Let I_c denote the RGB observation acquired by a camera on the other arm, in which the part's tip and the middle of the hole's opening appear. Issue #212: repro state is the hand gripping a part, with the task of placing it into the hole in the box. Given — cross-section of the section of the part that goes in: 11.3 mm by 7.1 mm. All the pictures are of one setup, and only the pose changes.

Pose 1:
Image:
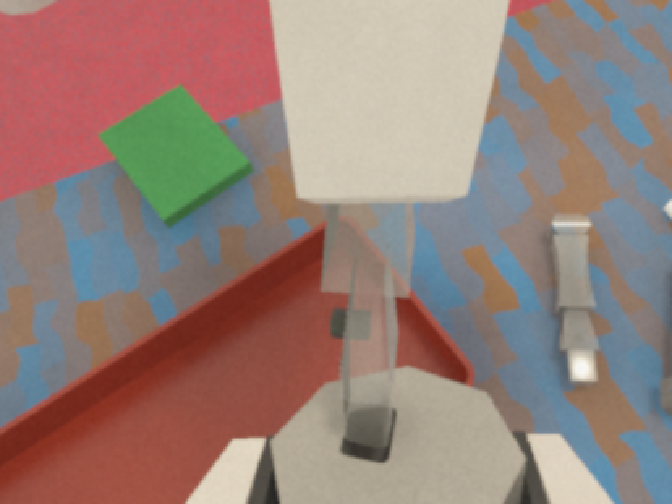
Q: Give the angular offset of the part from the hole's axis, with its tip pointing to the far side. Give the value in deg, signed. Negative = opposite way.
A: +5
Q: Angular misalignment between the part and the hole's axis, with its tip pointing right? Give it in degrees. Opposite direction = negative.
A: -3
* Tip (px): [368, 419]
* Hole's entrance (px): [368, 432]

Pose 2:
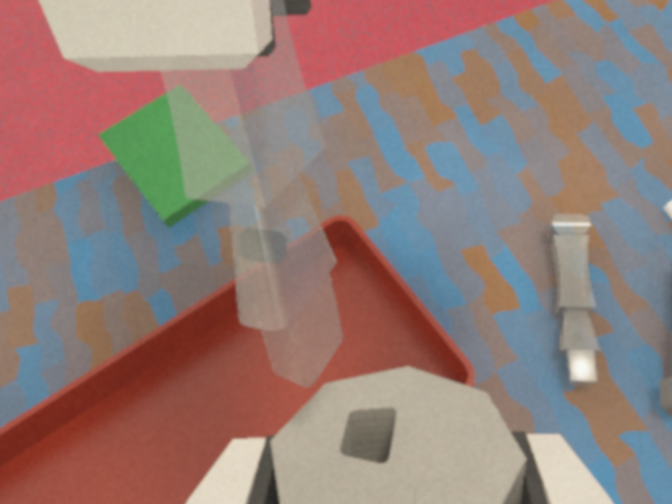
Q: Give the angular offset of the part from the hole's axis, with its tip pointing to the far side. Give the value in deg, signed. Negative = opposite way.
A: +4
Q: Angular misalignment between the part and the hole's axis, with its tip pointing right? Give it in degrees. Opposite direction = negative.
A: +5
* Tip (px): [307, 357]
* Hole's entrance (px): [368, 432]

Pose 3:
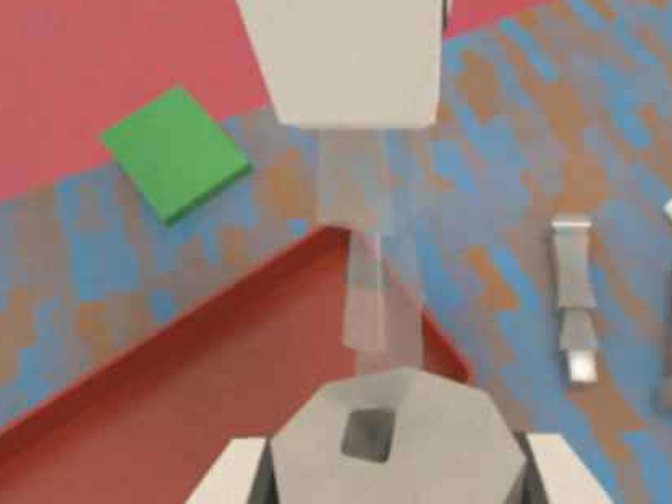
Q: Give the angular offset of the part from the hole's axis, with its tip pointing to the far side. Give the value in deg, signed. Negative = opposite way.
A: 0
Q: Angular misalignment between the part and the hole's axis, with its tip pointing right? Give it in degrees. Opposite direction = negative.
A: 0
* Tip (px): [389, 384]
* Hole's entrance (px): [368, 432]

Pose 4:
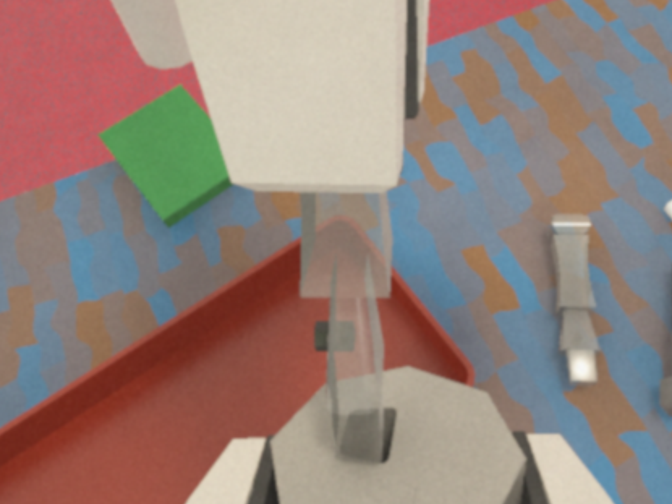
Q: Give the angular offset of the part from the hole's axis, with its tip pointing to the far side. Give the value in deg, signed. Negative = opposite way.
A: 0
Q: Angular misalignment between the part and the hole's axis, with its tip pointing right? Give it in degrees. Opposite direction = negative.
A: -1
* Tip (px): [360, 439]
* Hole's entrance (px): [368, 432]
